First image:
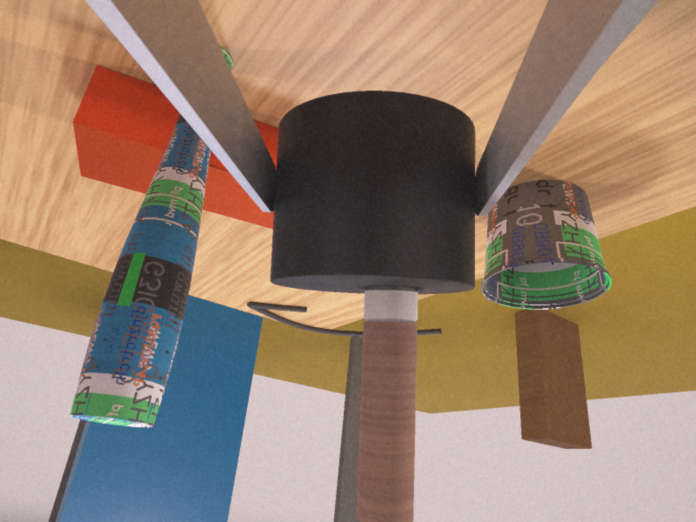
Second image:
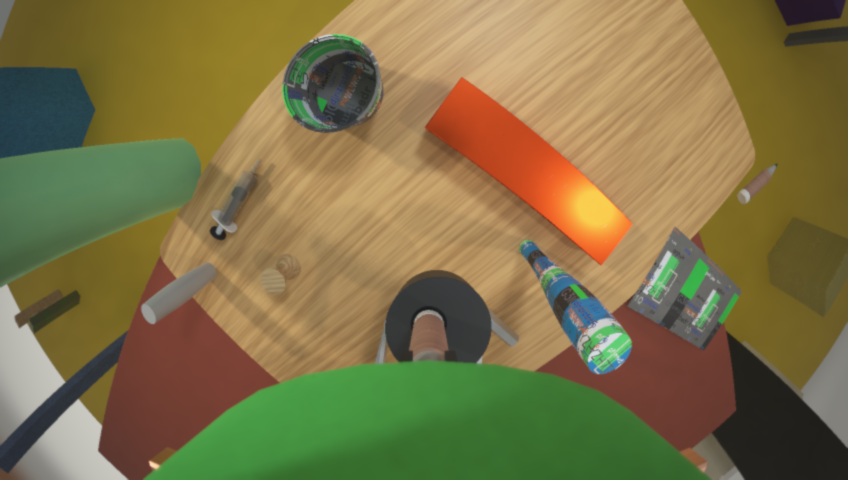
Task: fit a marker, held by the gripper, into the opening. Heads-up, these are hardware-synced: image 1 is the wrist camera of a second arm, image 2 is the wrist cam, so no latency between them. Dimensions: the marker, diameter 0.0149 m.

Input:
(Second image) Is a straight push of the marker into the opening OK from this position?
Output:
Yes. It's lined up and straight, so guide it straight in.
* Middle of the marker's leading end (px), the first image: (391, 288)
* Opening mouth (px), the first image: (391, 288)
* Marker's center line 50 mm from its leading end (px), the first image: (386, 475)
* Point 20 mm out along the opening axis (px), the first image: (389, 360)
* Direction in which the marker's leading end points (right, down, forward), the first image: [0.04, -0.99, 0.13]
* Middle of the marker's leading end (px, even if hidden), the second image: (428, 323)
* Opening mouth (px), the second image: (428, 323)
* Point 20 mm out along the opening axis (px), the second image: (428, 334)
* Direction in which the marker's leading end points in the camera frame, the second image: [0.01, 0.01, 1.00]
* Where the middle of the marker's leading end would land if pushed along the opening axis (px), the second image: (428, 323)
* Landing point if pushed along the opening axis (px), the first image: (391, 288)
